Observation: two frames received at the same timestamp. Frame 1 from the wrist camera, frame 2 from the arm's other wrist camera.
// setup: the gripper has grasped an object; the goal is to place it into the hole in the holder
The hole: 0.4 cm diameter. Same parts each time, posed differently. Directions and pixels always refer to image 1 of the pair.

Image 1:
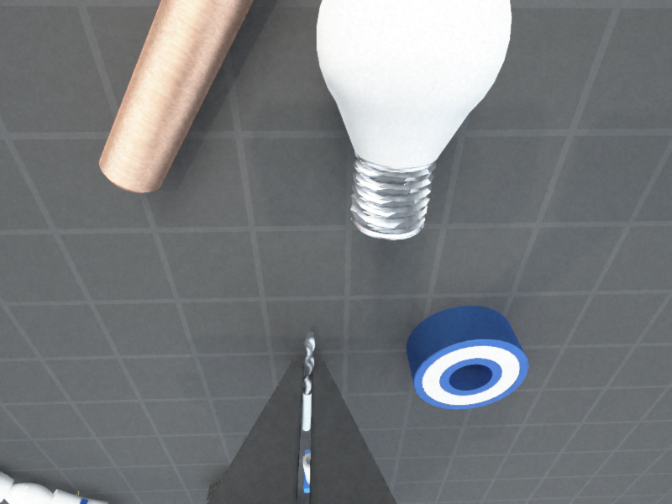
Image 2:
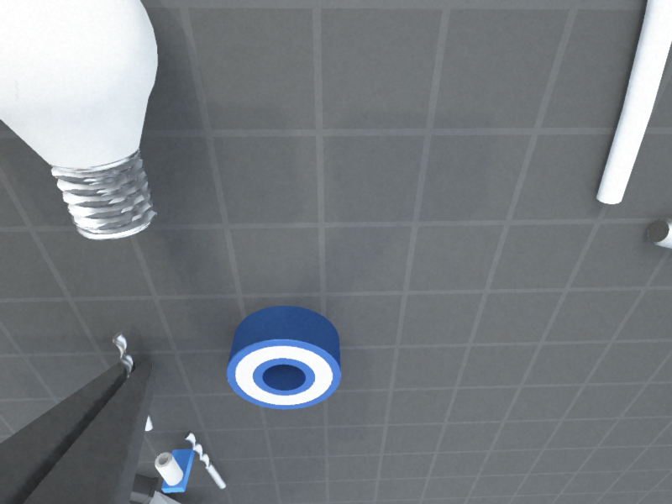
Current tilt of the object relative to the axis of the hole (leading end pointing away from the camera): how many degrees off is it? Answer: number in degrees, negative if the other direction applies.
-1
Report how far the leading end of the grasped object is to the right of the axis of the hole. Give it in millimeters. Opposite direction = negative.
1
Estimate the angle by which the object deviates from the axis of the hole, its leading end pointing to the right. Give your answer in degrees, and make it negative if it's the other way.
-8
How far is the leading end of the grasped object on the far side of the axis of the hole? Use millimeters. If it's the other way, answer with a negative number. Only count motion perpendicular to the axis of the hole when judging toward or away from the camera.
3
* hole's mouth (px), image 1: (310, 459)
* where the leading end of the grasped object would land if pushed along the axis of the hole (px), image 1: (311, 453)
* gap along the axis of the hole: 21 mm

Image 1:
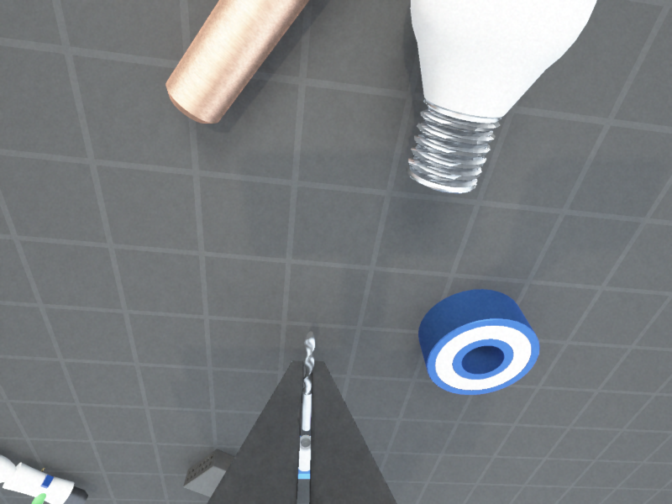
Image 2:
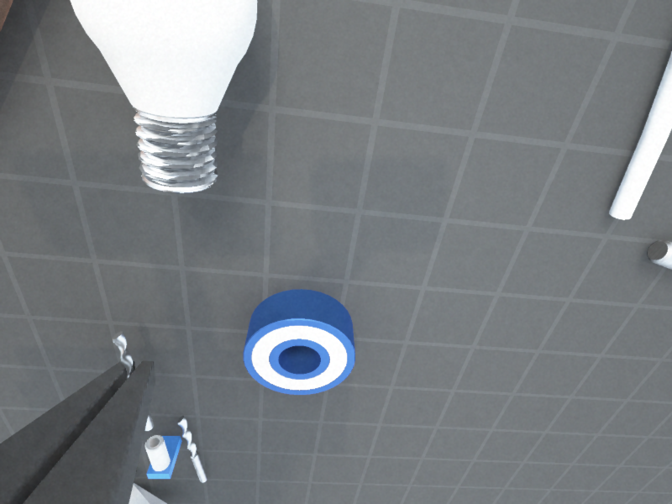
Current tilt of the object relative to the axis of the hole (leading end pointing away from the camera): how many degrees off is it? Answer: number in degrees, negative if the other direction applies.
0
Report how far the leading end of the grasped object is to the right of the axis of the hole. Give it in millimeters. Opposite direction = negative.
0
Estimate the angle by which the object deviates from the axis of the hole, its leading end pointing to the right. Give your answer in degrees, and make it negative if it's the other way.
0
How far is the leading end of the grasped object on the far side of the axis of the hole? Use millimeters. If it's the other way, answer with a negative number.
0
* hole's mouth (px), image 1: (305, 442)
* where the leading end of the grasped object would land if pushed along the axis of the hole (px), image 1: (305, 442)
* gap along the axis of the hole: 11 mm
